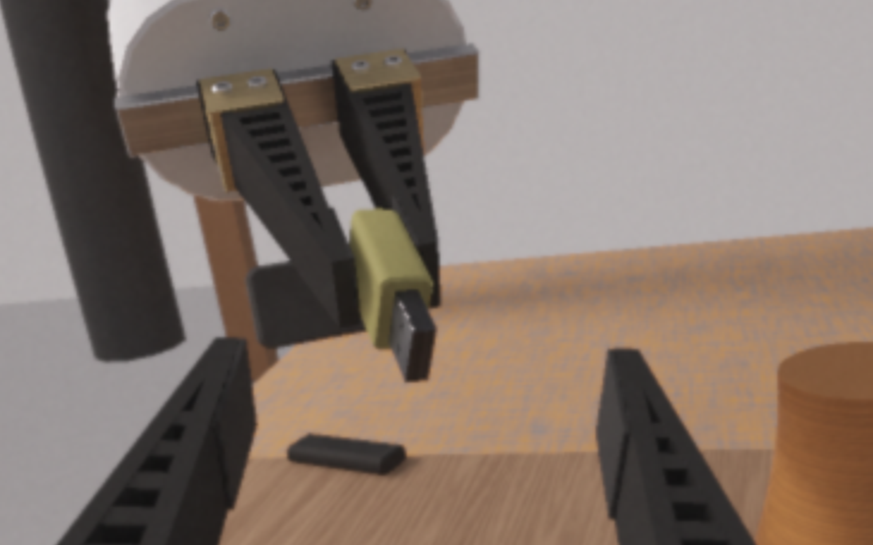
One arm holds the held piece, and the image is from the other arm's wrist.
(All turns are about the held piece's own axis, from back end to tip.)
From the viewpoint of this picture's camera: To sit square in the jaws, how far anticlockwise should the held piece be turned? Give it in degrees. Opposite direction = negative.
10.0
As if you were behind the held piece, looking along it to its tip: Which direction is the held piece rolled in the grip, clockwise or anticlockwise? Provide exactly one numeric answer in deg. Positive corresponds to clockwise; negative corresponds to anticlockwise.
-10.0
